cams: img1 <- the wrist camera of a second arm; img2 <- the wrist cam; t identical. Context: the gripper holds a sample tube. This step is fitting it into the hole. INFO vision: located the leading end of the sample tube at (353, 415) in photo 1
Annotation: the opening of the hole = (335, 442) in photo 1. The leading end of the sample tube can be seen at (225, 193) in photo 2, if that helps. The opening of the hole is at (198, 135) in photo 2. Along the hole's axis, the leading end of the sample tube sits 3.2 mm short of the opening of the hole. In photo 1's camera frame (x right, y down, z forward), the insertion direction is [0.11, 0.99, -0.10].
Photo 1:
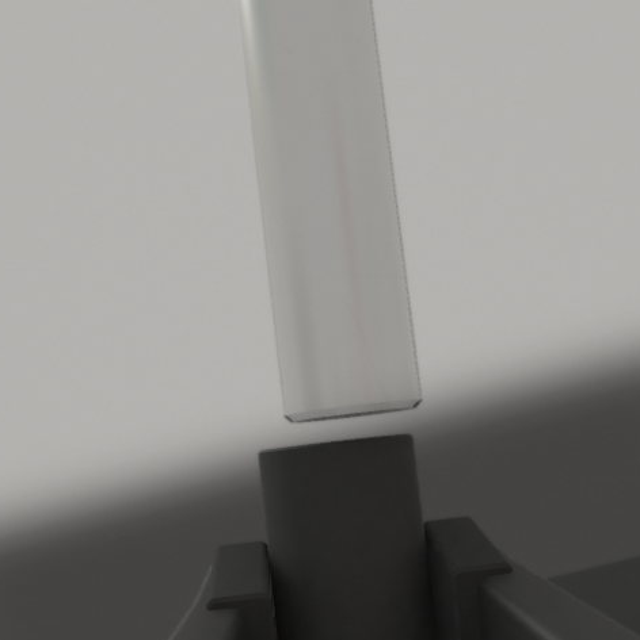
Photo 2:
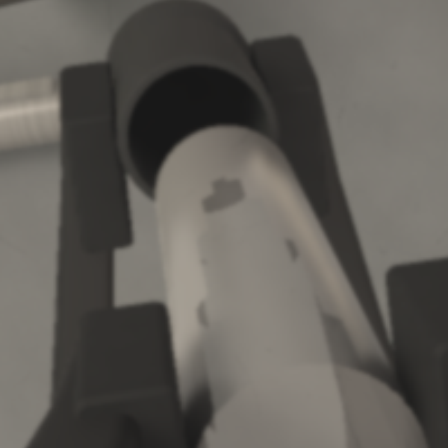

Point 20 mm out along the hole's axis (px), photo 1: (319, 306)
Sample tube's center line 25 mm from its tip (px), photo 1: (332, 236)
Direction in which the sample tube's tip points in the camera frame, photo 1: [0.12, 0.99, -0.09]
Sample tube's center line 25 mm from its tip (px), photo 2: (240, 244)
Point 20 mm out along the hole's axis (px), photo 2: (208, 167)
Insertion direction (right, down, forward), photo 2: [-0.13, -0.12, 0.98]
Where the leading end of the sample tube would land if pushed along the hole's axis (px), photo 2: (223, 187)
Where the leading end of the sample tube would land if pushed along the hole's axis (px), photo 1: (356, 438)

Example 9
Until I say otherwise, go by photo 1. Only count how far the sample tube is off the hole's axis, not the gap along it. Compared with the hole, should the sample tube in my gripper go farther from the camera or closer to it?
It should go farther from the camera.

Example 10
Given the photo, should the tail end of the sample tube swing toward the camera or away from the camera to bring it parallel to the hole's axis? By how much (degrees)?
Away, 1°
